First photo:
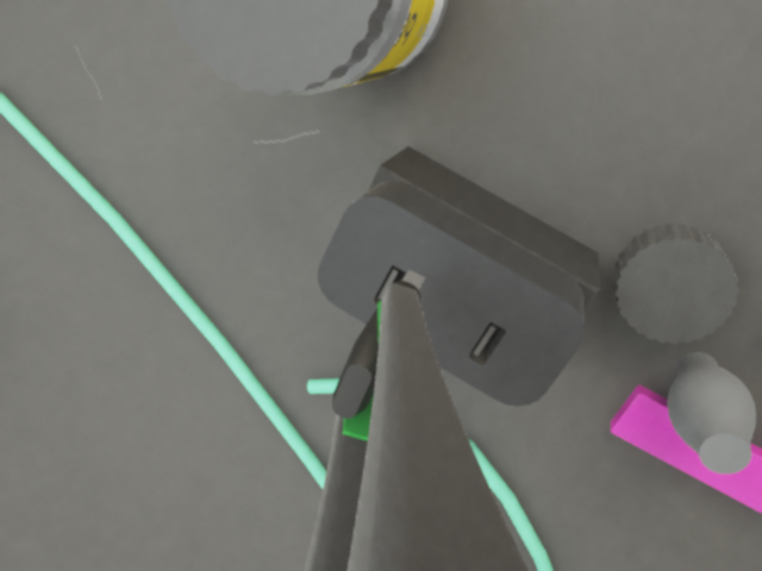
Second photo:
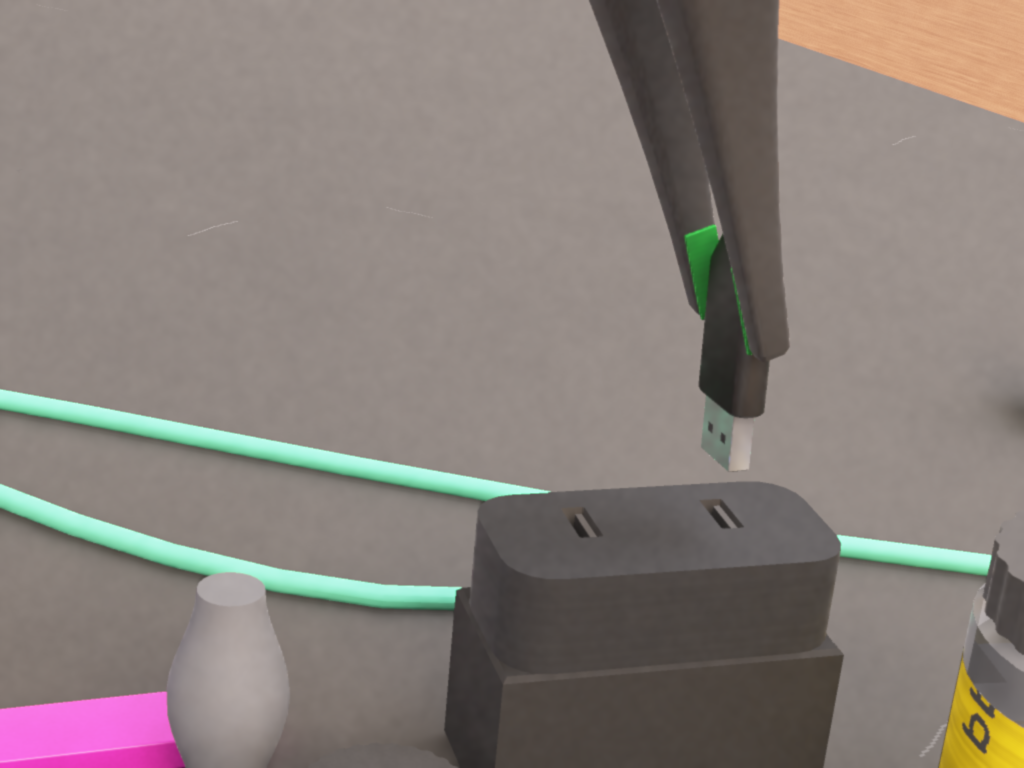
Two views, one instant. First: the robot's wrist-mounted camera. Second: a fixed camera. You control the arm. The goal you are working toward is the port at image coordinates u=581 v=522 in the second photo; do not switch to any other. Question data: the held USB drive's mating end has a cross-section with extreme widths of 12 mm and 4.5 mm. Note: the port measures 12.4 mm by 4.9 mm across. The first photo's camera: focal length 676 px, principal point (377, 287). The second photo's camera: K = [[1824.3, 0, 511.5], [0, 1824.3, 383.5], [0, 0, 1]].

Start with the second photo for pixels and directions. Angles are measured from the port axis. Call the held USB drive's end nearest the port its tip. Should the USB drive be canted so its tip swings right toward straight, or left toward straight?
Left

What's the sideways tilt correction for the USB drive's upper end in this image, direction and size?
Right, 2°

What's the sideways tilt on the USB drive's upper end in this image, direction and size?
Left, 2°

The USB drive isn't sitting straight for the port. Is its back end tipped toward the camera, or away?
Away

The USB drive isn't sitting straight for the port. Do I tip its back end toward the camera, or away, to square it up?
Toward

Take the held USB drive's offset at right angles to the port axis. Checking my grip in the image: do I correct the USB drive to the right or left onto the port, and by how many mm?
Left, 25.7 mm

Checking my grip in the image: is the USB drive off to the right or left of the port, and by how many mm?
Right, 25.7 mm

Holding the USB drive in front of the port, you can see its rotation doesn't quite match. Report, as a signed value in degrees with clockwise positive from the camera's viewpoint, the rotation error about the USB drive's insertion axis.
-4 degrees

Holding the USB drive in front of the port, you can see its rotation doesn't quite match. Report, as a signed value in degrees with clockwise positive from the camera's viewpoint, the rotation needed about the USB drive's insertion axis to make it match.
+4 degrees

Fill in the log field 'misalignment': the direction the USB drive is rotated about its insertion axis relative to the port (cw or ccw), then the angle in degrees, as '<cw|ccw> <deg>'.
ccw 4
